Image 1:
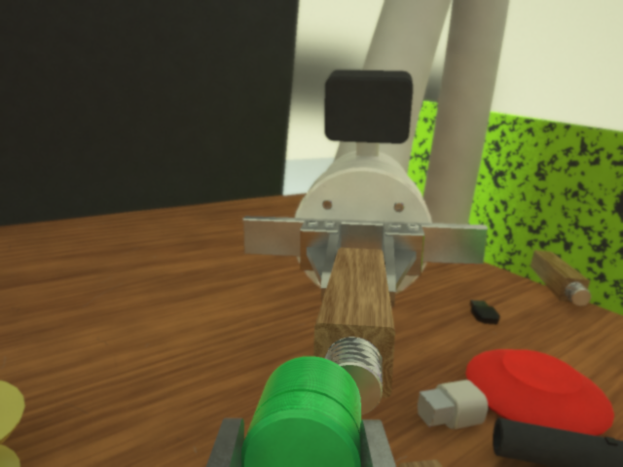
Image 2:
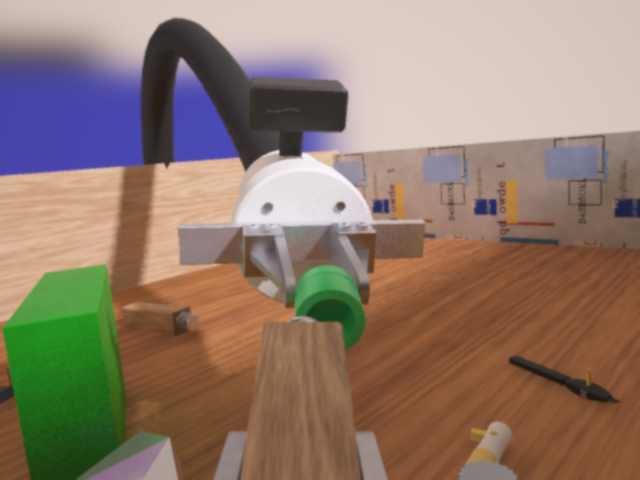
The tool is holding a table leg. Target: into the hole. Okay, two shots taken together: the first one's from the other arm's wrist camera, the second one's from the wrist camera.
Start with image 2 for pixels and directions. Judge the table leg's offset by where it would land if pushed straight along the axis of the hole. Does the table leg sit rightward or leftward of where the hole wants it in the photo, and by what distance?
Leftward, 9 mm
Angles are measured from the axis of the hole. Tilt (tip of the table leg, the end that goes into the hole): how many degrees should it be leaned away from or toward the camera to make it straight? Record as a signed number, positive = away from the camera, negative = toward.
-6°
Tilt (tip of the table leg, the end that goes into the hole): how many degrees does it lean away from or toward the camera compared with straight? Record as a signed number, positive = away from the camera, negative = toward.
6°
